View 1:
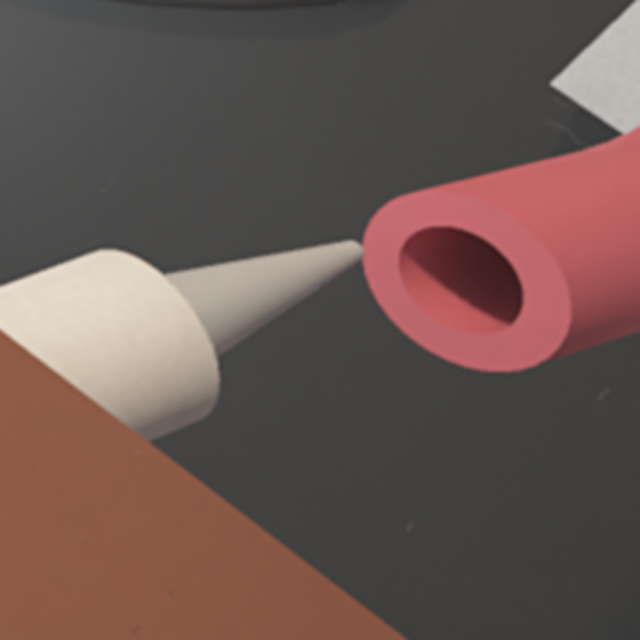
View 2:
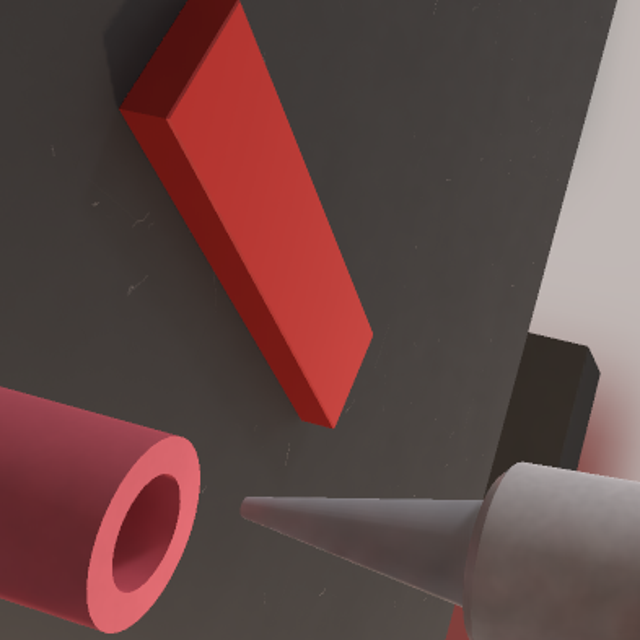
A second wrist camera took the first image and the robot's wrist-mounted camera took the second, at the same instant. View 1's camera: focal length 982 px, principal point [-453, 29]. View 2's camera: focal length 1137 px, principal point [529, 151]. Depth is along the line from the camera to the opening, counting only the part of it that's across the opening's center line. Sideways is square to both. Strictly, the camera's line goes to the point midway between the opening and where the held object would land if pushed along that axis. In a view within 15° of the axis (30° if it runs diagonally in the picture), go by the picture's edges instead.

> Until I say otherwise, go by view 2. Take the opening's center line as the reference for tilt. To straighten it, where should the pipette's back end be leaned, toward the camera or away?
It should be leaned away from the camera.
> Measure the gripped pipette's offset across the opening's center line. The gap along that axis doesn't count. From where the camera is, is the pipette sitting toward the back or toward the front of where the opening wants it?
back
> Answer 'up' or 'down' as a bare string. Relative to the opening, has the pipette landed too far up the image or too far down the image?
up
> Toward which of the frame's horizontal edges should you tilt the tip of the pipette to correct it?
Toward the top edge
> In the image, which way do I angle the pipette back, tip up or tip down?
Tip up
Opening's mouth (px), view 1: [457, 279]
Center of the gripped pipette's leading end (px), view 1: [354, 250]
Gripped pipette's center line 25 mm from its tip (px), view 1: [100, 350]
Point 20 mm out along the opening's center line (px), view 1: [267, 333]
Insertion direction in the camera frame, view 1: [0.95, -0.13, 0.26]
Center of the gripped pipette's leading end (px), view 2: [245, 507]
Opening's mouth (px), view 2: [147, 532]
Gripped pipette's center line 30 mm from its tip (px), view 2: [629, 584]
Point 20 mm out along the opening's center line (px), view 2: [399, 608]
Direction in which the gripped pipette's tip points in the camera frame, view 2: [-0.94, -0.07, 0.32]
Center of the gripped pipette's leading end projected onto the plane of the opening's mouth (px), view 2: [181, 488]
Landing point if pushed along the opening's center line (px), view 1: [403, 237]
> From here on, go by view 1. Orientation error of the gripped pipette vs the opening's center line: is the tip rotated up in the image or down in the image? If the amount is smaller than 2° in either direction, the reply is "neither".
Up
